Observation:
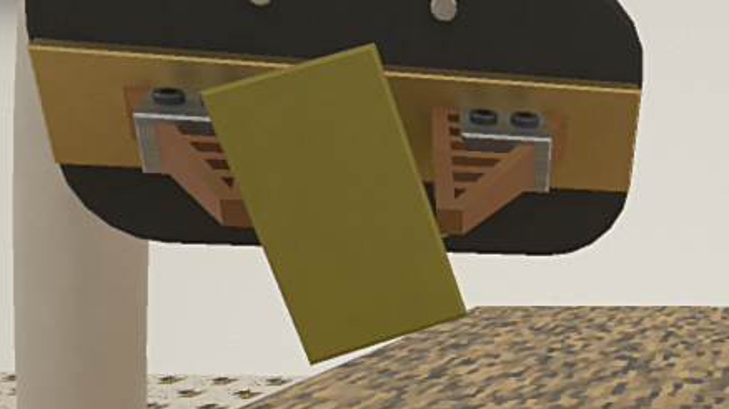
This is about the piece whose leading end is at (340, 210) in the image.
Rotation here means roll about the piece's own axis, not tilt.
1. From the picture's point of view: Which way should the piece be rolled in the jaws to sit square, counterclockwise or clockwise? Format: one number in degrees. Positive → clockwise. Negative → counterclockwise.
19
